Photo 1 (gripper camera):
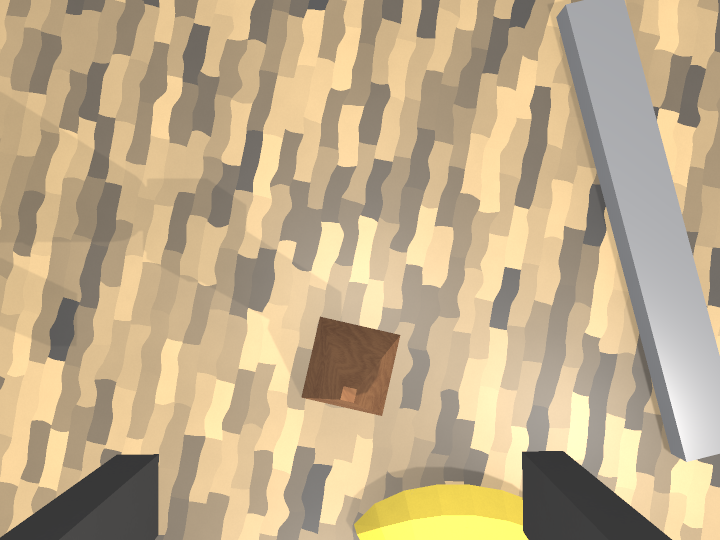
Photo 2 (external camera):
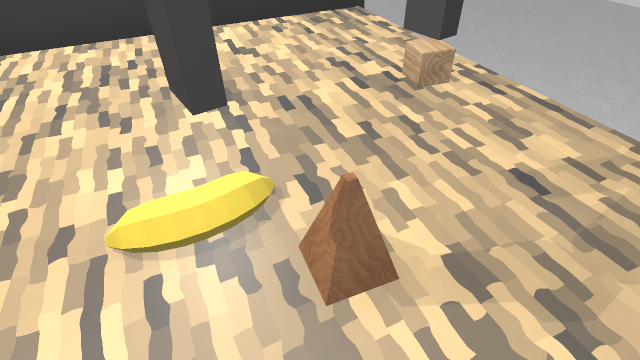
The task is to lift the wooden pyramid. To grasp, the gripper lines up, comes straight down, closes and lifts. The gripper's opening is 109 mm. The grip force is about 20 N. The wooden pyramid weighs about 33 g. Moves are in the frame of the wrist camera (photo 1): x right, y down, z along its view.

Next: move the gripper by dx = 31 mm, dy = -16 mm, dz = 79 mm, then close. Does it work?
Yes

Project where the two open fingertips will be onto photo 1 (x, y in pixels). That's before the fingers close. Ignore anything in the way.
(297, 379) and (528, 377)
